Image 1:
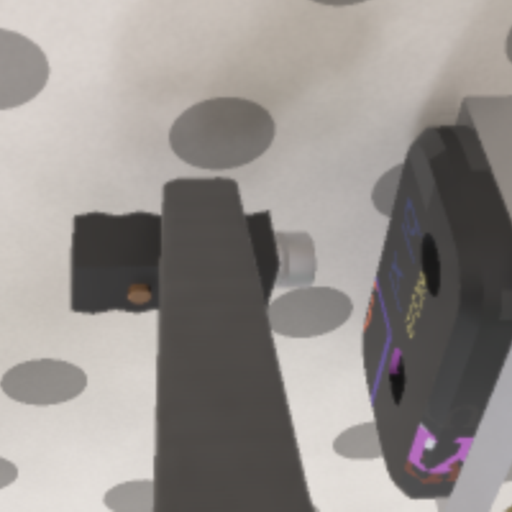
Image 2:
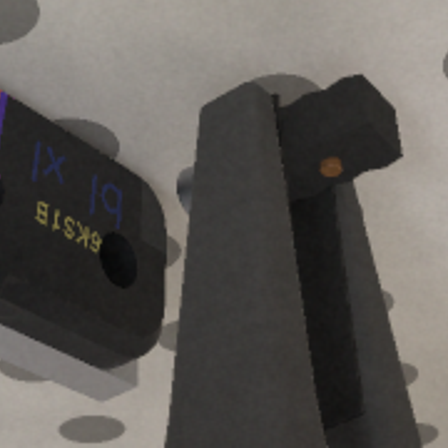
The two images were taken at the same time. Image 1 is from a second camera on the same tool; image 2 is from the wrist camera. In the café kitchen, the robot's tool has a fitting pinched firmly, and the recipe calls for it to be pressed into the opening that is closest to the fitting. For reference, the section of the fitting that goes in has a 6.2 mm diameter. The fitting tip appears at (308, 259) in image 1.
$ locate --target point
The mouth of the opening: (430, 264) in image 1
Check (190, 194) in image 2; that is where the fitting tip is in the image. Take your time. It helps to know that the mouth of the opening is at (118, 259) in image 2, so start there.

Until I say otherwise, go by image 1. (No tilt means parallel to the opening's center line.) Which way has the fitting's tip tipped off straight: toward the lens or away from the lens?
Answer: Away from the lens, by 5°.
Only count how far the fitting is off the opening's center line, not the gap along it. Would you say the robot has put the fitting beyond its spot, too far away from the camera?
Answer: Yes
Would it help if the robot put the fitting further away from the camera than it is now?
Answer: No
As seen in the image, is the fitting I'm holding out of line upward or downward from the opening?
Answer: upward
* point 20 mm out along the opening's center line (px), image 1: (256, 272)
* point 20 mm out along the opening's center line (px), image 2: (241, 198)
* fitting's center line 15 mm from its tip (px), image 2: (292, 152)
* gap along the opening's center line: 13.5 mm
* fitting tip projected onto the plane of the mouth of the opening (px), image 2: (110, 235)
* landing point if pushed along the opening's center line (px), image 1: (422, 254)
